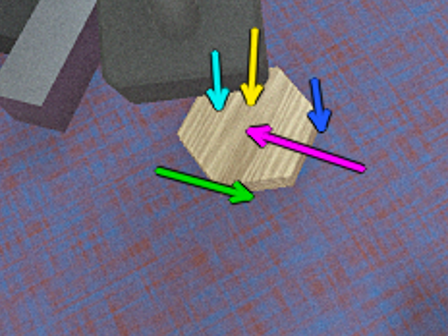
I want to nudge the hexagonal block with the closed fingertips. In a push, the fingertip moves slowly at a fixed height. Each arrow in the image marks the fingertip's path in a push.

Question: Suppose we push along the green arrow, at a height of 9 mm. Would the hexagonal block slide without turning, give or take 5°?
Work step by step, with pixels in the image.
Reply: The push goes from (158, 170) to (249, 196).
In the image, it goes mostly right.
The center of mass is at (250, 129).
The push's line passes below the center of mass.
Pushing right, below the center of mass, turns it counterclockwise.
Answer: No.
